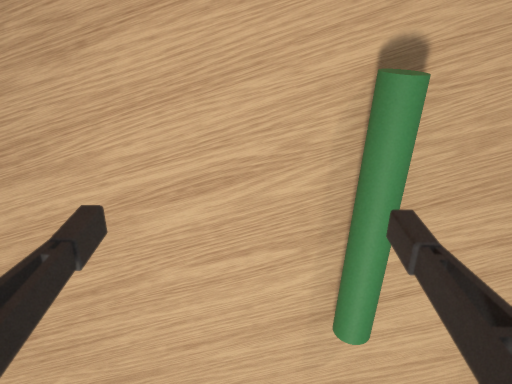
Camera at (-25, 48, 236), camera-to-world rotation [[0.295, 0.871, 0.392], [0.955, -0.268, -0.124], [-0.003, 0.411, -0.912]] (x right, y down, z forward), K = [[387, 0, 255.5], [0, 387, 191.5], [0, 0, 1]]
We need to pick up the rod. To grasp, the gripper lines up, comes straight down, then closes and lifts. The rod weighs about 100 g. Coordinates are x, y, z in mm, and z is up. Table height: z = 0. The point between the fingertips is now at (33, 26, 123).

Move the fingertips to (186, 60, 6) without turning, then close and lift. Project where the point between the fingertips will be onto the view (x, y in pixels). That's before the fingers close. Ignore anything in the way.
(356, 305)

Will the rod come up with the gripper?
Yes.
